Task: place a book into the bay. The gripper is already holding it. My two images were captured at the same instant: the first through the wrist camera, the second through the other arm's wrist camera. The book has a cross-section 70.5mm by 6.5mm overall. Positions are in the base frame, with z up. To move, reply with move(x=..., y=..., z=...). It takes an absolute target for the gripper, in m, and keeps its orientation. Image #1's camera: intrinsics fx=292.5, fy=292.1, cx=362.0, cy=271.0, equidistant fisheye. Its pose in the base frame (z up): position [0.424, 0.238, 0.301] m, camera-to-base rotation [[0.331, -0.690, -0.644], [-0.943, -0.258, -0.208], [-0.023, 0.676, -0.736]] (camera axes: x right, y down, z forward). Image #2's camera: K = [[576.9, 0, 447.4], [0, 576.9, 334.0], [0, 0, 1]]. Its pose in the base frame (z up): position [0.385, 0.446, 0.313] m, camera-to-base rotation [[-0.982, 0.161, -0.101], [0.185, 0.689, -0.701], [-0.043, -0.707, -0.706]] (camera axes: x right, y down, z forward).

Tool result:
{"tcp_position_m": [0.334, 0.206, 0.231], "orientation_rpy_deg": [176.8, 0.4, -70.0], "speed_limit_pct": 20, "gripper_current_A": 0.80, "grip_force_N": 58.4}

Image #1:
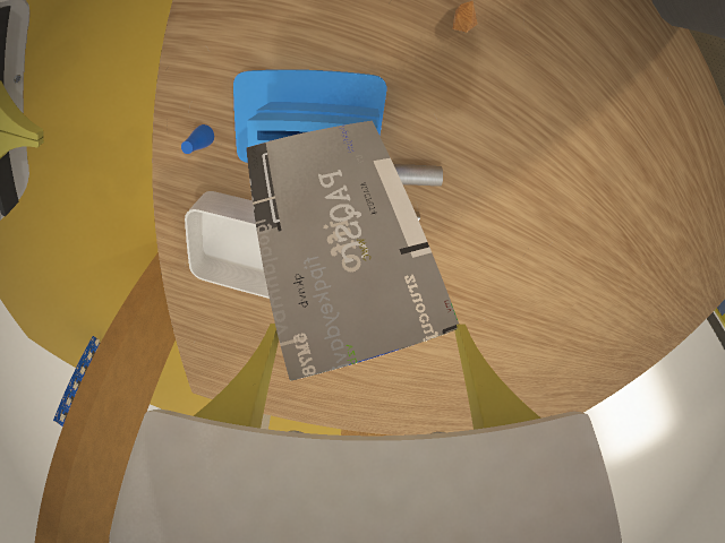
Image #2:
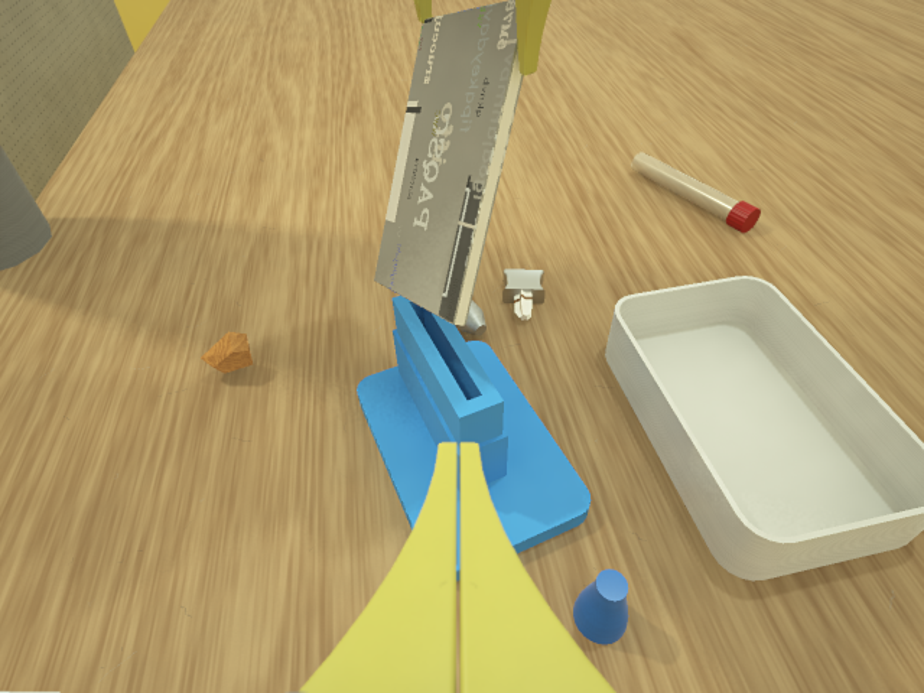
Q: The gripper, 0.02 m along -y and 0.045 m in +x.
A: move(x=0.379, y=0.186, z=0.231)
